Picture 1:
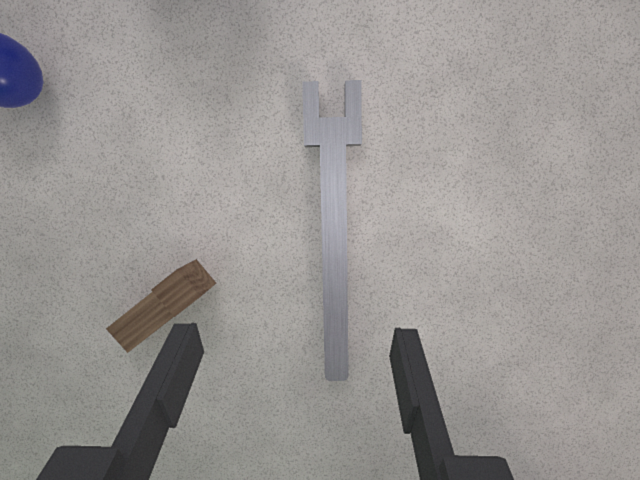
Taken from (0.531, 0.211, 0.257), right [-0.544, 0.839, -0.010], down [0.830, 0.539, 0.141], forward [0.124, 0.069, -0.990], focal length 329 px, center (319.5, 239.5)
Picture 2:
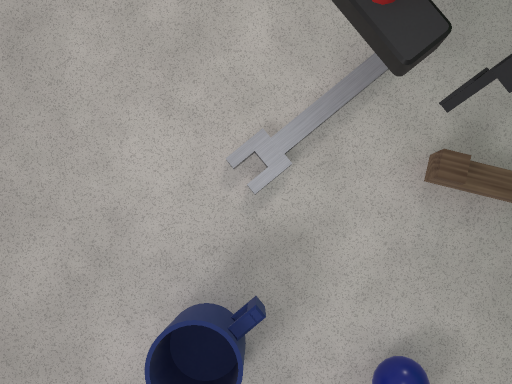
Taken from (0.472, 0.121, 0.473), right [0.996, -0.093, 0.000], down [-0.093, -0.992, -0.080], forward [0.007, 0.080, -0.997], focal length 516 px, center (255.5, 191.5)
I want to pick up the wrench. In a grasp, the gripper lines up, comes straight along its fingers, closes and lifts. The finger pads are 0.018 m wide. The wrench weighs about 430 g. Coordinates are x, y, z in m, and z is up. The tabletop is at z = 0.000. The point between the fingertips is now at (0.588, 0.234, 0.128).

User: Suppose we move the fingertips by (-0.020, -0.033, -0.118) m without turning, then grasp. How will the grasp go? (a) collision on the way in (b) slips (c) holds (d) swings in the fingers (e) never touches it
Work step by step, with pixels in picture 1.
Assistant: Open fingertips: (234, 226) and (338, 228)
Their height above the table: 0.010 m
Way in: a finger hits the wrench at (339, 241).
Answer: a
